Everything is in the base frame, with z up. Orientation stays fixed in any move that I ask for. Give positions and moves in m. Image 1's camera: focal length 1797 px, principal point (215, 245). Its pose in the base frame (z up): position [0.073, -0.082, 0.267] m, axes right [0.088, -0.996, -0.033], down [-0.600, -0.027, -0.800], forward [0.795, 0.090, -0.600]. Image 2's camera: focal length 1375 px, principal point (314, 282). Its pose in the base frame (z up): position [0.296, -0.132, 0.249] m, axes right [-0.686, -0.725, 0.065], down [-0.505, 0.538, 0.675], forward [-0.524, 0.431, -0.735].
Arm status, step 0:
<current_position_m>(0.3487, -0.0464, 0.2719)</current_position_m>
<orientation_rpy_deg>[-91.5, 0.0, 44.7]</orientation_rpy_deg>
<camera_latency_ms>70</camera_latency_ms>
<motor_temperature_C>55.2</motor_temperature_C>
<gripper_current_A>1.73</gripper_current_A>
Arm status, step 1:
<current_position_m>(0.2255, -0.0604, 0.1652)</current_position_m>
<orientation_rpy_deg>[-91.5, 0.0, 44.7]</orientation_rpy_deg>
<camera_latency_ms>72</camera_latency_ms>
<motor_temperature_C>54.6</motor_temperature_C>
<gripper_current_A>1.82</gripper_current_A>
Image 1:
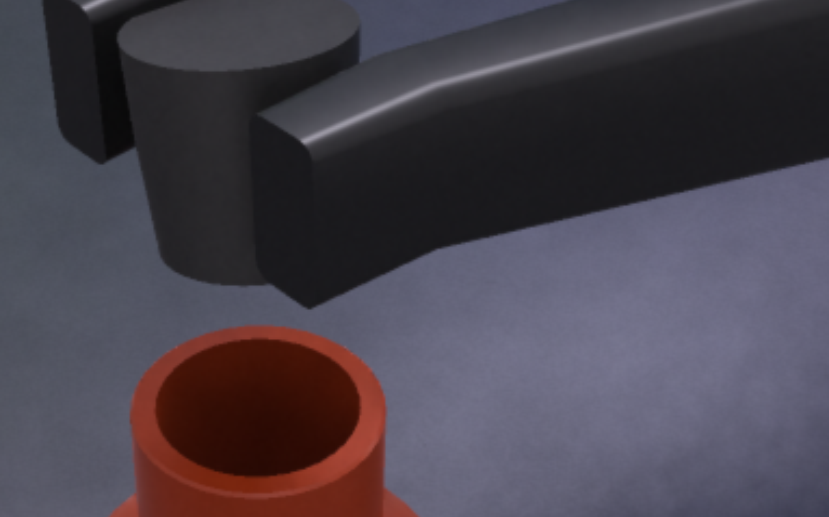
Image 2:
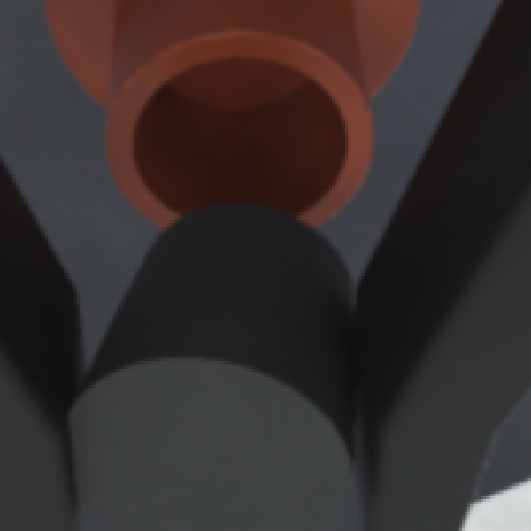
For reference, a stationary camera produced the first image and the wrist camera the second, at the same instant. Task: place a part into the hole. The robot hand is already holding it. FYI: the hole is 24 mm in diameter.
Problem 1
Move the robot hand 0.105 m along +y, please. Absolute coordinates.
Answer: (0.2255, 0.0446, 0.1652)

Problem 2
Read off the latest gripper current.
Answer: 1.82 A

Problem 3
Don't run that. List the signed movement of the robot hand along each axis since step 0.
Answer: (-0.1232, -0.0140, -0.1067)

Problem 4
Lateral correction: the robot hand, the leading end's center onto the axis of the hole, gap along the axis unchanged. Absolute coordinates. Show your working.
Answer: Now at (0.2255, -0.0604, 0.1652)
Move by (-0.0001, 0.0002, 0.0000)
x: 0.2255 - 0.0001 = 0.2254
y: -0.0604 + 0.0002 = -0.0602
z: 0.1652 + 0.0000 = 0.1652
So: (0.2254, -0.0602, 0.1652)
